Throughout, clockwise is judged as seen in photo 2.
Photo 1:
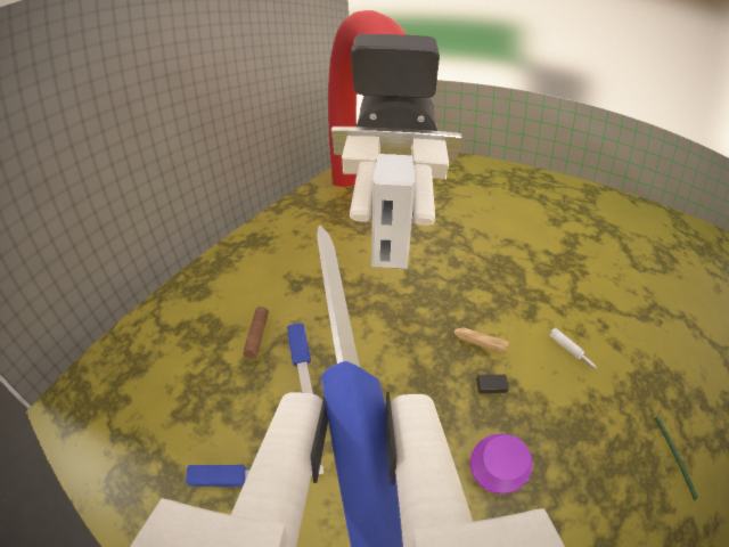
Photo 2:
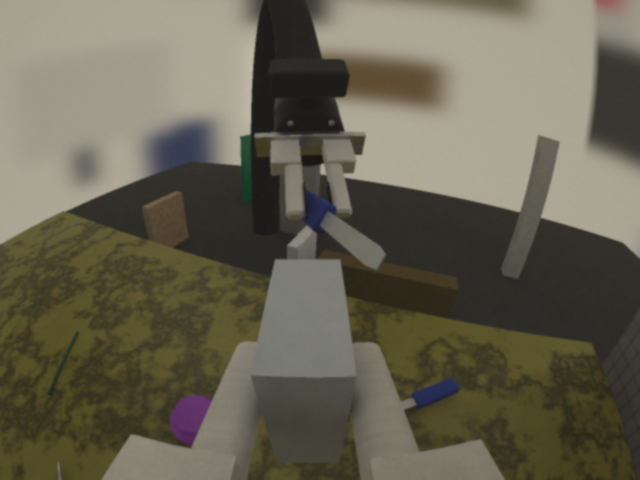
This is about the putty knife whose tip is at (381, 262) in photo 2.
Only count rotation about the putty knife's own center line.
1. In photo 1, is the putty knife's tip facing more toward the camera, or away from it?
Away

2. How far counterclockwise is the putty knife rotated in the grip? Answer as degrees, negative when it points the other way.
-31

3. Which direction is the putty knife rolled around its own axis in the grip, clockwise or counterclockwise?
Clockwise
